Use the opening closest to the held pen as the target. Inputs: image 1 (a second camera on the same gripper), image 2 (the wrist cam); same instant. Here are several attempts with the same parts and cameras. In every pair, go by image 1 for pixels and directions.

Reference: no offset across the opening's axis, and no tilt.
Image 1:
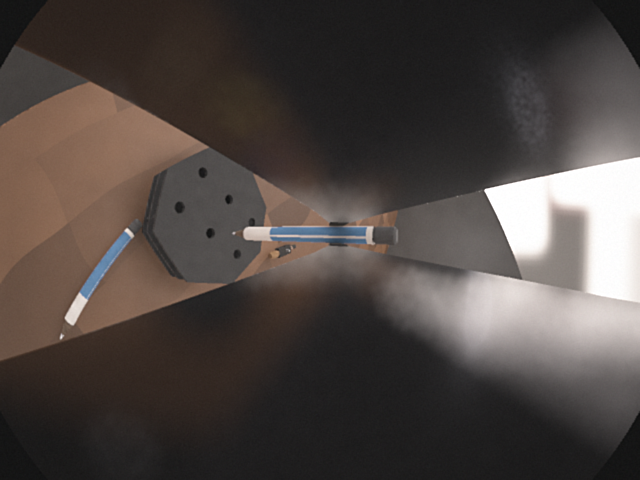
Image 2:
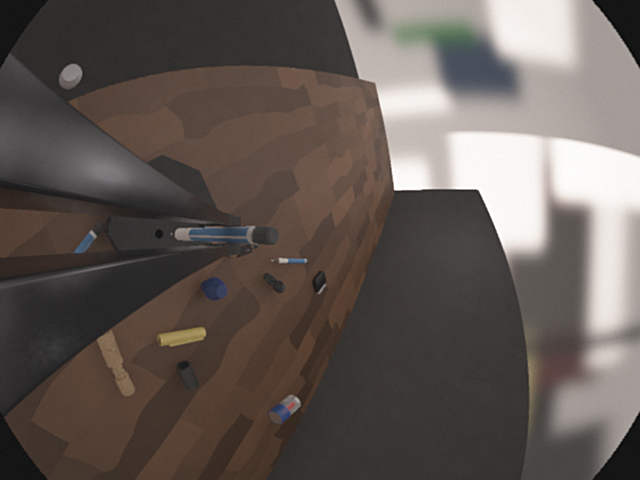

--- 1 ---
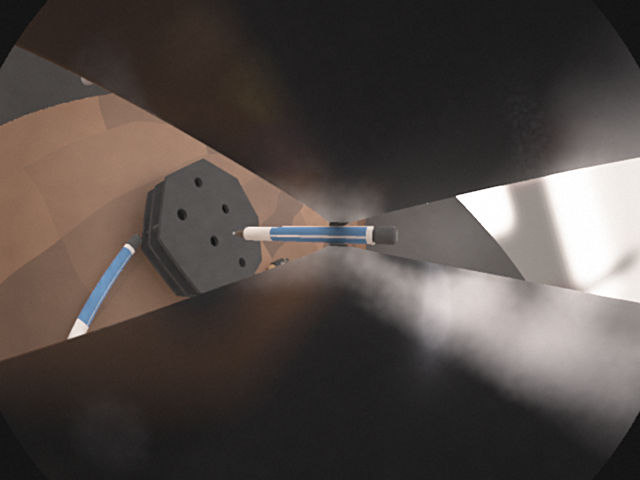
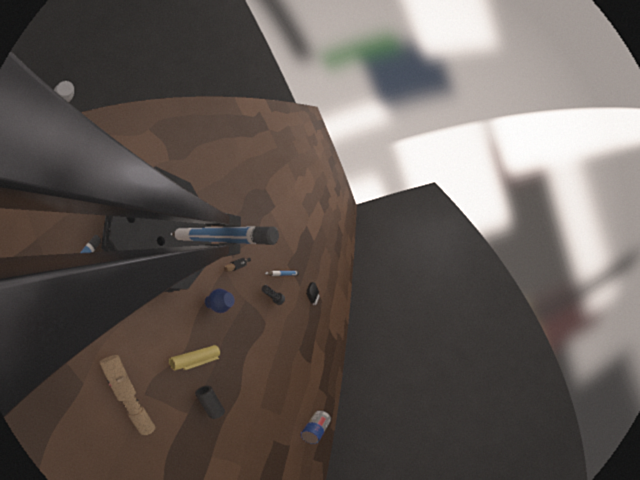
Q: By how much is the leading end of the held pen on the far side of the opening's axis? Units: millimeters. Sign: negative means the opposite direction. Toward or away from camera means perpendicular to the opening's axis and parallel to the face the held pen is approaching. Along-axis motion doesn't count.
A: -2
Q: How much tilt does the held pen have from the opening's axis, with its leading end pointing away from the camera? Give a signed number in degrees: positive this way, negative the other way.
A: +12

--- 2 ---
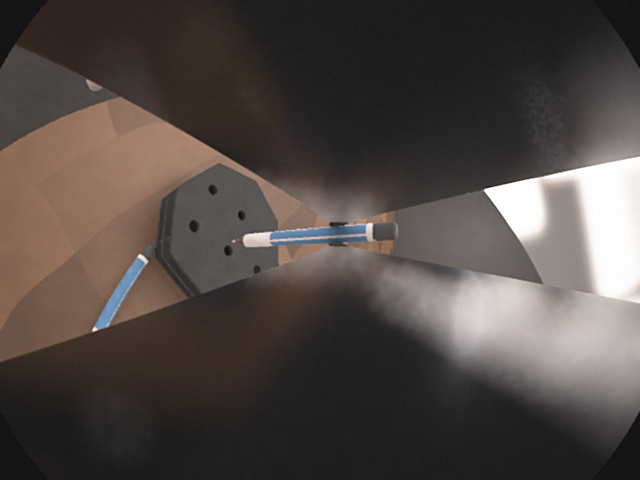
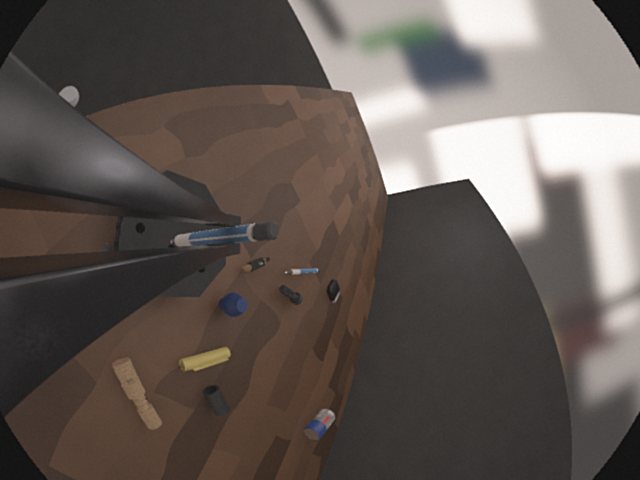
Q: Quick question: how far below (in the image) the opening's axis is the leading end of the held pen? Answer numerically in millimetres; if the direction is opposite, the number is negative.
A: -6
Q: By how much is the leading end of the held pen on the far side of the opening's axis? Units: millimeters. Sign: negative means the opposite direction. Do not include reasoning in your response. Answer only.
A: -6
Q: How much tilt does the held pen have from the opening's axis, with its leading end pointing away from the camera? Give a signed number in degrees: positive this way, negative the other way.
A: +1
